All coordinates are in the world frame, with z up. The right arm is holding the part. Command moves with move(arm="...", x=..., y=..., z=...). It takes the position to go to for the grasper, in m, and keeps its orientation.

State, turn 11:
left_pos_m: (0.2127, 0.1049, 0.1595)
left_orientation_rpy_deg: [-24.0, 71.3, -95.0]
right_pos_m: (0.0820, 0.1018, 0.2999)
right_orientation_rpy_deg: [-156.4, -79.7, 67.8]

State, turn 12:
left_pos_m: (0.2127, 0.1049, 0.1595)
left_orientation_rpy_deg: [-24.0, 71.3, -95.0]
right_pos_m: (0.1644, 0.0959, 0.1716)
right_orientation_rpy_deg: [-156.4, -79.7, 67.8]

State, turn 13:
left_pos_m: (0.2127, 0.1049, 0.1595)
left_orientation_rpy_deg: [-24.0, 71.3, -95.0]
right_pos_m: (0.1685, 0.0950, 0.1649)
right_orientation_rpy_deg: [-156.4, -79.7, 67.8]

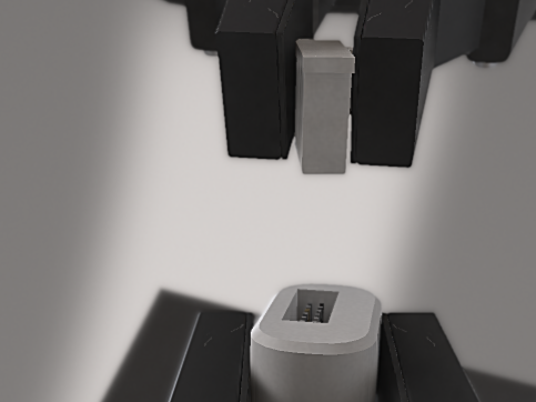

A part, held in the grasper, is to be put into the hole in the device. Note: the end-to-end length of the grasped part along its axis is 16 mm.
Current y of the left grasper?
0.1049
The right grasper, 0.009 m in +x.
move(arm="right", x=0.1775, y=0.0950, z=0.1649)
